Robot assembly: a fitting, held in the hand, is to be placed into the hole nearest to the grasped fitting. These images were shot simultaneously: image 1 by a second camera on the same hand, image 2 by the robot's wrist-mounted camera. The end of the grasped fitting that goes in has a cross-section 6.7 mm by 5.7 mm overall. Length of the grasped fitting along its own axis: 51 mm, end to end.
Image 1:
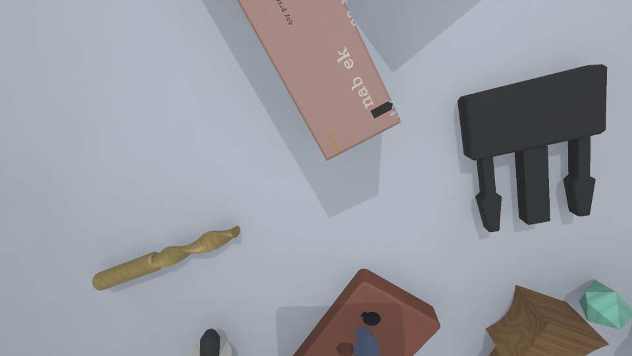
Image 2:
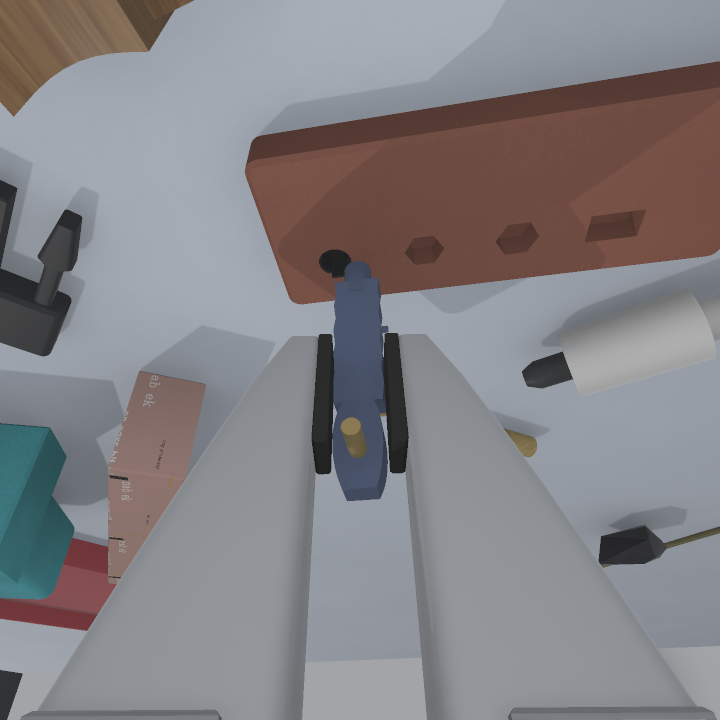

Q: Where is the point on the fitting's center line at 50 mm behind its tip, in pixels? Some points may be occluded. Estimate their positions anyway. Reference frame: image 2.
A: (361, 489)

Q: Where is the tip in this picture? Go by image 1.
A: (364, 332)

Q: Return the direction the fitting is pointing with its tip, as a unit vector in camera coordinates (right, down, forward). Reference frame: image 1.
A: [0.09, -0.30, 0.95]

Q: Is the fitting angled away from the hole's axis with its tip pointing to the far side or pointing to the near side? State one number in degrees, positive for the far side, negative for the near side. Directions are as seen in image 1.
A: 0.2

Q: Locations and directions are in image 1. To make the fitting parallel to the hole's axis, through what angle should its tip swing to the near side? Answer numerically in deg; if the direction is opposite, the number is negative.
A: 0.2

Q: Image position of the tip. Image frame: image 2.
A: (357, 270)

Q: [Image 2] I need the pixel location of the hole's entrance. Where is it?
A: (335, 262)

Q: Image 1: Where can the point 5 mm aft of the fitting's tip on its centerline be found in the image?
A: (365, 342)

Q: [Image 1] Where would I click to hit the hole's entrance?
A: (371, 318)

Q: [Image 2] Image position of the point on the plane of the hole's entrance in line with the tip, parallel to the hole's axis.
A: (357, 261)

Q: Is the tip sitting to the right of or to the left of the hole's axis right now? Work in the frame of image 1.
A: Left

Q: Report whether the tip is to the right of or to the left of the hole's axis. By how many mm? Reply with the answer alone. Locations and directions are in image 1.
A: Left, 3.4 mm

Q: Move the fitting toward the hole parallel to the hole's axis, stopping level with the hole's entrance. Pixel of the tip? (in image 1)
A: (363, 326)

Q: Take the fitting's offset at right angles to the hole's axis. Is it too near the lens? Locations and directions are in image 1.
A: No

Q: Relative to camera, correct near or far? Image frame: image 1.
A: Near

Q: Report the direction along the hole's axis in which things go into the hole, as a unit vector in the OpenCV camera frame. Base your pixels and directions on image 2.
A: [-0.01, -0.79, 0.61]

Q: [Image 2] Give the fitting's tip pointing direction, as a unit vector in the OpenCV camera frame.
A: [0.00, -0.79, 0.61]

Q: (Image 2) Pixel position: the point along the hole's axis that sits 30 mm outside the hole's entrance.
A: (333, 370)
